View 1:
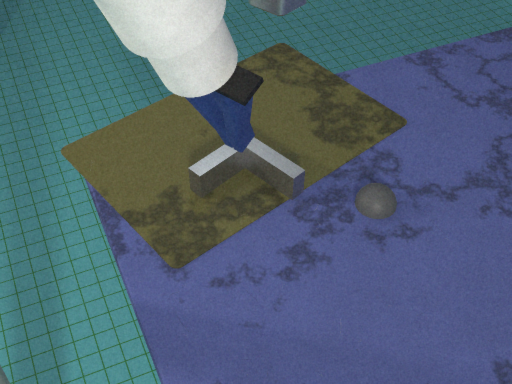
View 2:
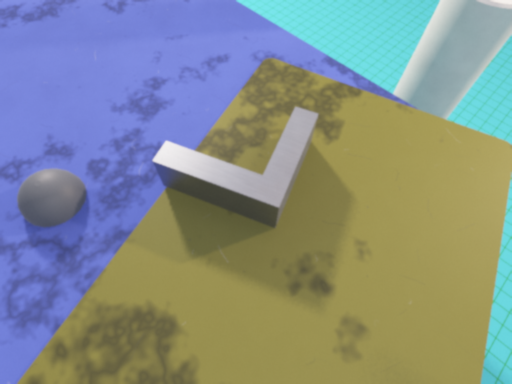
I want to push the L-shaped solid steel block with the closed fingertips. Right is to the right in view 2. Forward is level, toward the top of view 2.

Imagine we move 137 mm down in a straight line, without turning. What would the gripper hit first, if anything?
The table
